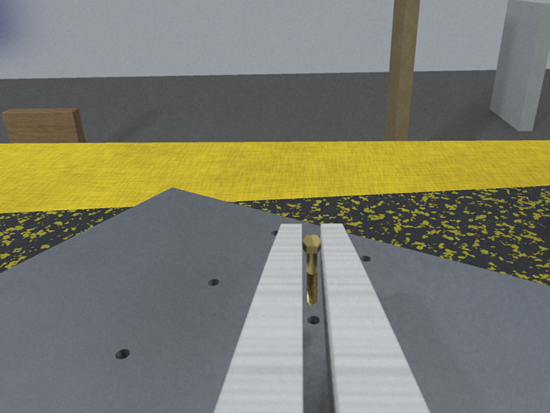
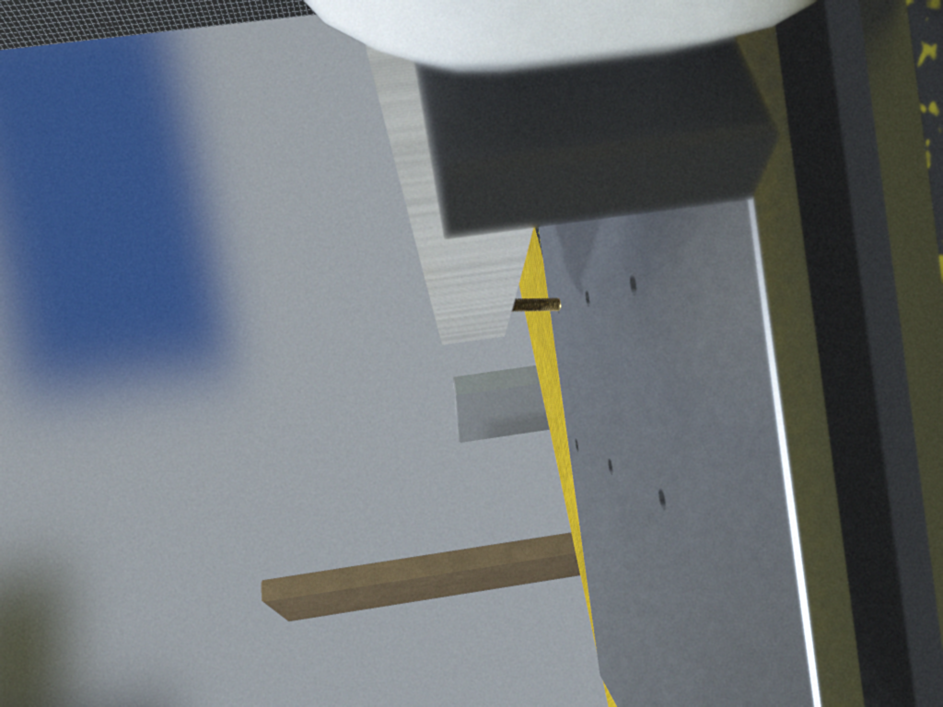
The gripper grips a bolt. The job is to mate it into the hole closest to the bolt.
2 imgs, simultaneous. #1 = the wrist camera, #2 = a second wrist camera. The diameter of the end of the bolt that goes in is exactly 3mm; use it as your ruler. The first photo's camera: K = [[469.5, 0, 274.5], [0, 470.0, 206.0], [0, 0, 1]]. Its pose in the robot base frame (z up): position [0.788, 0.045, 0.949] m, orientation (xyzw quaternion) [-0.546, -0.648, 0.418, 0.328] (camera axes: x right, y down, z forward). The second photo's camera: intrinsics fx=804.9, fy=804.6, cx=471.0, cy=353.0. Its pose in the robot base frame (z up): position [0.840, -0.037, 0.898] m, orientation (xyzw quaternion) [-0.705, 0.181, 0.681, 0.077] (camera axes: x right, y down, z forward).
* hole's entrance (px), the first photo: [313, 320]
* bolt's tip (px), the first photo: [312, 301]
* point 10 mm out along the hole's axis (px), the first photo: [313, 291]
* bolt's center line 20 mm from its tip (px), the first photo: [311, 251]
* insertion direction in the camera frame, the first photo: [0.03, 0.90, 0.44]
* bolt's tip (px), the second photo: [558, 304]
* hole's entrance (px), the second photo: [587, 298]
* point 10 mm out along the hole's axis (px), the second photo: [542, 304]
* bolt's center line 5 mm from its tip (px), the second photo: [537, 304]
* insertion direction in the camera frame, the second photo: [0.99, -0.14, 0.06]
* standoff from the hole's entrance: 6.5 mm
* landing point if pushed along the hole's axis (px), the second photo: [587, 300]
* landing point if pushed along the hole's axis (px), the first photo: [312, 319]
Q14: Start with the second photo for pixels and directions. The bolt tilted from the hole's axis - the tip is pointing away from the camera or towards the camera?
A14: away
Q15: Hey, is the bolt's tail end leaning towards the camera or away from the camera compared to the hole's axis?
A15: towards
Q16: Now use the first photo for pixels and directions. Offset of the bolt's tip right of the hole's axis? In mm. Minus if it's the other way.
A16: -0.4
